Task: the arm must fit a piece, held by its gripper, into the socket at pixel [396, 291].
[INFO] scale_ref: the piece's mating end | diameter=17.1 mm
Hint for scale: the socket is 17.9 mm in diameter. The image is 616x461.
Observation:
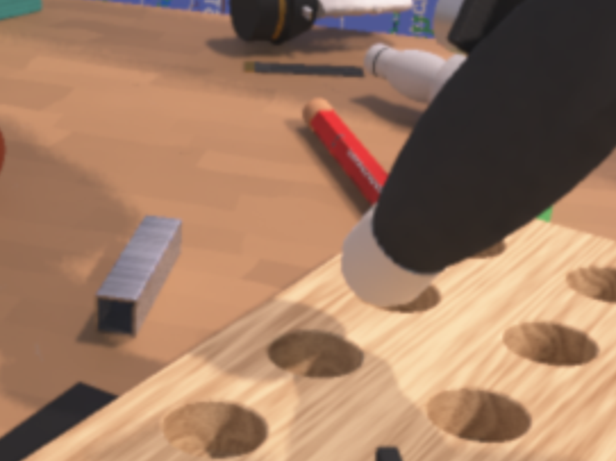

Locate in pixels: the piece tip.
(372, 275)
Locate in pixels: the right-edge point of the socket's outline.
(440, 297)
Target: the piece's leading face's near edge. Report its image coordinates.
(362, 299)
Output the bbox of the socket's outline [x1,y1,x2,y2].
[353, 272, 440, 311]
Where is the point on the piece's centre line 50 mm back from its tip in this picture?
(536, 106)
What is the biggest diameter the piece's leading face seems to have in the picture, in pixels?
71 px
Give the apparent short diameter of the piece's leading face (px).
49 px
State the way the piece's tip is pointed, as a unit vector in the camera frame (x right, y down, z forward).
[-0.38, 0.50, 0.78]
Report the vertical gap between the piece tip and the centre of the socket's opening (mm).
14.2 mm
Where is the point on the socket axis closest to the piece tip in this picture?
(404, 229)
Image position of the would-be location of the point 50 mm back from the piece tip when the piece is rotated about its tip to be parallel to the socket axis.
(404, 9)
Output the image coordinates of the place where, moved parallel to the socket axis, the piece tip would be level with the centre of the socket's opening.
(363, 341)
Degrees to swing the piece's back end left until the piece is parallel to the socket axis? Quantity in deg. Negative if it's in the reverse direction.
26
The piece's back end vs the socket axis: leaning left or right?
right
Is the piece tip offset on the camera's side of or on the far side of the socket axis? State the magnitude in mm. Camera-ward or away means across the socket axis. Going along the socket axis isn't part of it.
camera's side, 23.4 mm
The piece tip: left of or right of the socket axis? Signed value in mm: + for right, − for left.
-5.1
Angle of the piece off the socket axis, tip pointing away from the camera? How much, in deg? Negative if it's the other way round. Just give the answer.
24
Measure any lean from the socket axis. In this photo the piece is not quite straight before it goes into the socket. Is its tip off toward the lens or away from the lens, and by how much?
Away from the lens, 24°
